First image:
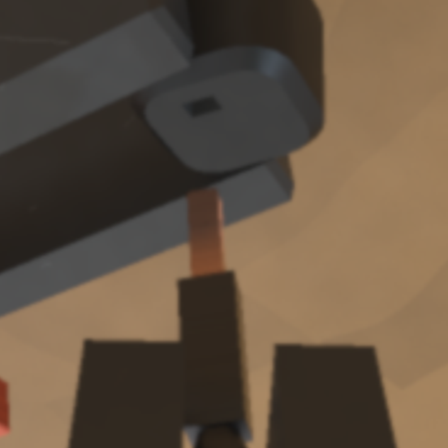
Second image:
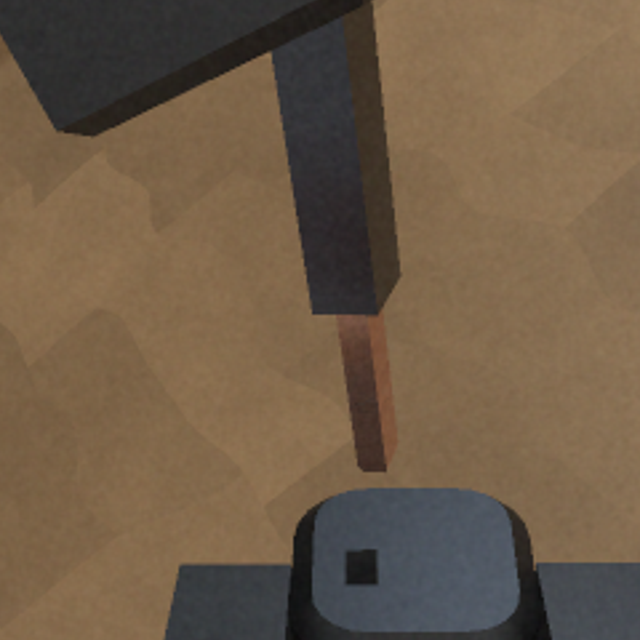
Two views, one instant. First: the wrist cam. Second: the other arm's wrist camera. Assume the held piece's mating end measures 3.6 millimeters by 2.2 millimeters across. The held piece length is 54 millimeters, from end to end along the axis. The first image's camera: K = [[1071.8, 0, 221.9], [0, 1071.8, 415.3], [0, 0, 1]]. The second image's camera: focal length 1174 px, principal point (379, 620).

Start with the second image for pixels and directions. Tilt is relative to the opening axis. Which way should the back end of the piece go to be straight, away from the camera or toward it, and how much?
Toward the camera, 8 degrees.

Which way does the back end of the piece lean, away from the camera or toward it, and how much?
Away from the camera, 8 degrees.

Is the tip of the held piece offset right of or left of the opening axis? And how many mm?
Right, 1.4 mm

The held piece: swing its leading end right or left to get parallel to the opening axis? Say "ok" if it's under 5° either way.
Left

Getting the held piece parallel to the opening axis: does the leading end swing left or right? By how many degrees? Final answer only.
Left, 7°

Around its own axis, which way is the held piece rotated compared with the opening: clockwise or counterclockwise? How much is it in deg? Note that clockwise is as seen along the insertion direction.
Clockwise, 15°

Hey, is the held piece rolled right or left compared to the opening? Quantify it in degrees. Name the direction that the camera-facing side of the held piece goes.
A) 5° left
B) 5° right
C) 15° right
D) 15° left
D

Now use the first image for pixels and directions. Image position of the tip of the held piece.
(203, 195)

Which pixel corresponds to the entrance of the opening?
(202, 106)

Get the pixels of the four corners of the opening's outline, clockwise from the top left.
(181, 104), (212, 95), (222, 108), (191, 117)

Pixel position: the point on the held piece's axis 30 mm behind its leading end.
(218, 421)

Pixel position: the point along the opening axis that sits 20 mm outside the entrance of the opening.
(197, 257)

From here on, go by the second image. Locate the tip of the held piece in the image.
(379, 461)

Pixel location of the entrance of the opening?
(361, 567)

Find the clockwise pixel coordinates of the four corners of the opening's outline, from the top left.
(345, 550), (377, 549), (378, 584), (344, 584)

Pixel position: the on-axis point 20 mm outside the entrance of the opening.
(360, 361)

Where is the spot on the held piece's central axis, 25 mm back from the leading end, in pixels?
(334, 114)

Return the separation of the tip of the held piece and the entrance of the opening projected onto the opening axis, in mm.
11.2 mm

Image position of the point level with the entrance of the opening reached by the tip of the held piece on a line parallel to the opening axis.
(378, 568)

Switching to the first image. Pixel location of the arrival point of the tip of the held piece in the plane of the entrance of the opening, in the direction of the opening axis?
(206, 113)

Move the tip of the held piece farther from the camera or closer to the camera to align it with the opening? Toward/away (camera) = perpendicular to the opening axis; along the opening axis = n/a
Closer

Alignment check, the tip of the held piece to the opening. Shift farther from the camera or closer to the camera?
Closer
